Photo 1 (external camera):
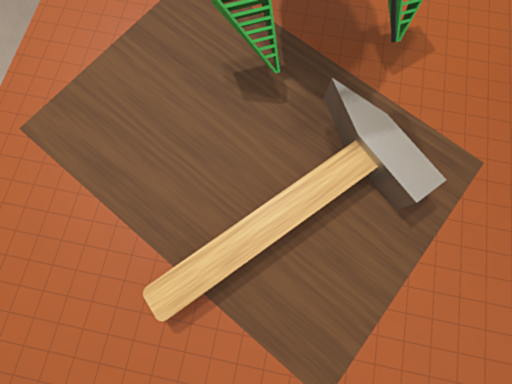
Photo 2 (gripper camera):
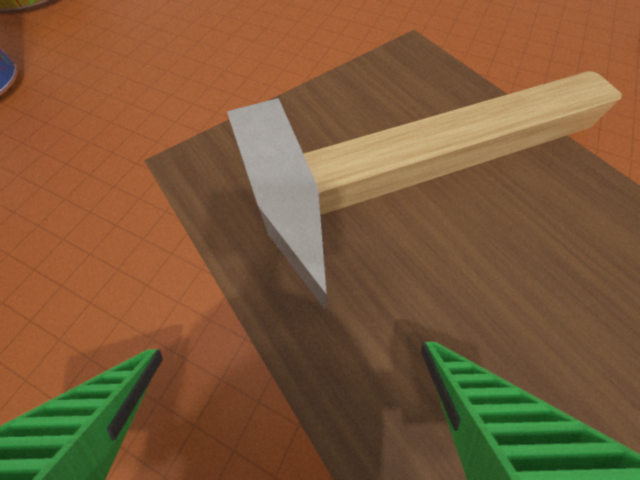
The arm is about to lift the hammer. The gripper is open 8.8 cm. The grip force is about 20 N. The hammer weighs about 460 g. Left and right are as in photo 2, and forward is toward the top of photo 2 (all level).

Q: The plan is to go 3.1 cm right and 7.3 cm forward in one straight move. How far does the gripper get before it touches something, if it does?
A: About 6.7 cm
